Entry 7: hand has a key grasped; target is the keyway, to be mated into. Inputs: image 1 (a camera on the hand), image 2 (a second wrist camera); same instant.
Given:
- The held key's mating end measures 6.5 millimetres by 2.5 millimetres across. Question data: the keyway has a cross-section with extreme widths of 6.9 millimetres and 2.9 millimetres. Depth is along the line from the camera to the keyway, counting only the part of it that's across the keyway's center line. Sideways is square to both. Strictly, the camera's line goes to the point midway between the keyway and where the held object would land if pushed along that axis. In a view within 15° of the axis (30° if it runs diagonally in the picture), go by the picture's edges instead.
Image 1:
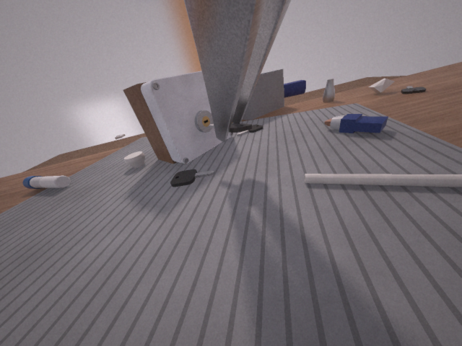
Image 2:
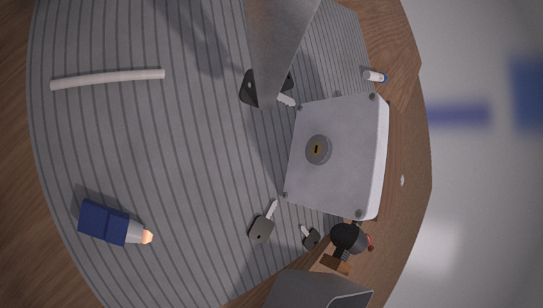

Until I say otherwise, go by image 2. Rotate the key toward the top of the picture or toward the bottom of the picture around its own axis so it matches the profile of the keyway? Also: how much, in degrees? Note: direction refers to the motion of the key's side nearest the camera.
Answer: Hard to tell from this view: probably between 19 degrees up and 21 degrees down. I'd look again from closer, or from another side.

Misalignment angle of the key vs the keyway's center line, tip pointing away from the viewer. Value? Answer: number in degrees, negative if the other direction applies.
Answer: -2

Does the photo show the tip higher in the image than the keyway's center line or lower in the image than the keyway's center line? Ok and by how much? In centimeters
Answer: 2.5 cm higher

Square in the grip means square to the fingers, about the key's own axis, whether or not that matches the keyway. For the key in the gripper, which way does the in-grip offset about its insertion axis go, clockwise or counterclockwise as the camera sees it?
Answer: clockwise

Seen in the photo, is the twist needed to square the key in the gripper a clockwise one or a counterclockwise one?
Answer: It's a counterclockwise twist.

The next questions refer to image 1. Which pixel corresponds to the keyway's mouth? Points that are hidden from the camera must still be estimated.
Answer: (206, 121)

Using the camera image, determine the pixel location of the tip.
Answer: (209, 125)

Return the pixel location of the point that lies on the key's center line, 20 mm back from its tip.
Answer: (225, 126)

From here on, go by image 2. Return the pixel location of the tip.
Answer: (294, 104)

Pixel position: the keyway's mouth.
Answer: (316, 148)

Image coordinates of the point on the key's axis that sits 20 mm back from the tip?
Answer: (272, 94)

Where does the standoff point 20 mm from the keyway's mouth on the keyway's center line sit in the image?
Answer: (299, 143)

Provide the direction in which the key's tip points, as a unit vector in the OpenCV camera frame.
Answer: [0.80, 0.21, 0.56]

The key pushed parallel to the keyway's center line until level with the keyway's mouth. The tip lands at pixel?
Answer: (323, 119)

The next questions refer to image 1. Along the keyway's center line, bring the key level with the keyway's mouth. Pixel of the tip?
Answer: (188, 125)

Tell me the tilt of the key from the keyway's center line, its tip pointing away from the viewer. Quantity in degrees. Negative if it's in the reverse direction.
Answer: -1
